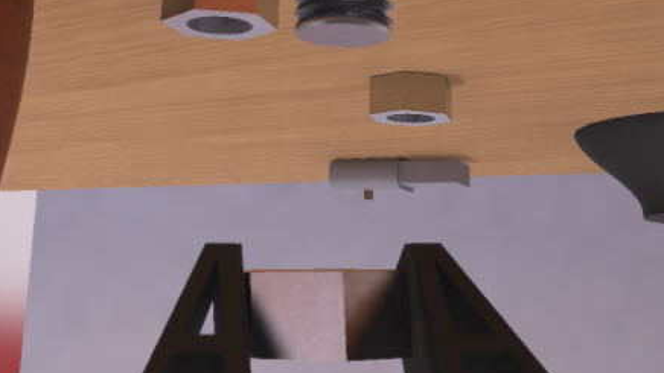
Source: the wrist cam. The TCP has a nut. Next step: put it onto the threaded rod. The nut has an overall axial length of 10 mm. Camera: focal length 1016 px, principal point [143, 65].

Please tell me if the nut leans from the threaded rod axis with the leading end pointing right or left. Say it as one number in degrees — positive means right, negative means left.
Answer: -4

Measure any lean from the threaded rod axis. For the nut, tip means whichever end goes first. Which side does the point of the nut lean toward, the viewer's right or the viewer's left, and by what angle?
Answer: The viewer's left, 4°

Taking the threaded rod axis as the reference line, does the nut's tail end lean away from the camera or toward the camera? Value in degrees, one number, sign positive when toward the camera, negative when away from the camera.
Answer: -1

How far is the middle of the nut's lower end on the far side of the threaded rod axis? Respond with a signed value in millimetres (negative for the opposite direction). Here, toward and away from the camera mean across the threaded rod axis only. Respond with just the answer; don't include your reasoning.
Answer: 11.4

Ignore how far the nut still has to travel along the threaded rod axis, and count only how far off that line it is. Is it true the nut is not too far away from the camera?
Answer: No

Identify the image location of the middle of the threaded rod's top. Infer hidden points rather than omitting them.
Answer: [342, 36]

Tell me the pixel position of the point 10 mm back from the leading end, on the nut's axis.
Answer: [321, 353]

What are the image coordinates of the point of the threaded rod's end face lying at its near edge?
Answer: [343, 22]

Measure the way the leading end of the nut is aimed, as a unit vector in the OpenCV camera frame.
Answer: [0.00, -0.98, 0.22]

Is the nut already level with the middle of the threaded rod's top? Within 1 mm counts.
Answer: no

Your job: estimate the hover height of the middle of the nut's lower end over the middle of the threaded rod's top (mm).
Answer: 27.4

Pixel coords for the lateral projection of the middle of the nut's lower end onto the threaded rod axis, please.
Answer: [336, 267]

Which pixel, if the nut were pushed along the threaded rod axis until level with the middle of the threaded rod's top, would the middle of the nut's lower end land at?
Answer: [324, 58]

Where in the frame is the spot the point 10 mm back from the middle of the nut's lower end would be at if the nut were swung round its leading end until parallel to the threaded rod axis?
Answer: [315, 353]
